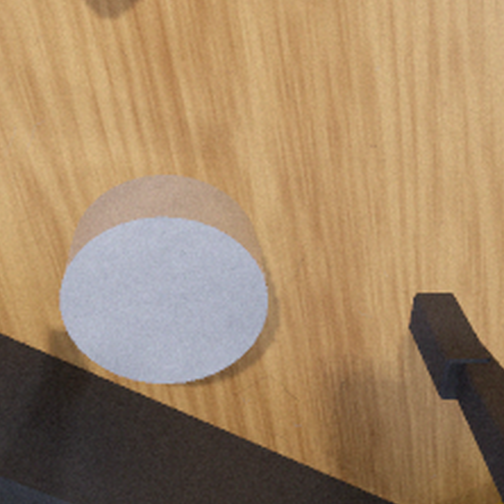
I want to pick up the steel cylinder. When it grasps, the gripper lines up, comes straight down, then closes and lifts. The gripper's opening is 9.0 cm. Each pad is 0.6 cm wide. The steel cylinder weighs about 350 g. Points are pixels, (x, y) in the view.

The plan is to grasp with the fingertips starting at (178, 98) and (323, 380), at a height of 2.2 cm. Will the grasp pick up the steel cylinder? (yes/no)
no
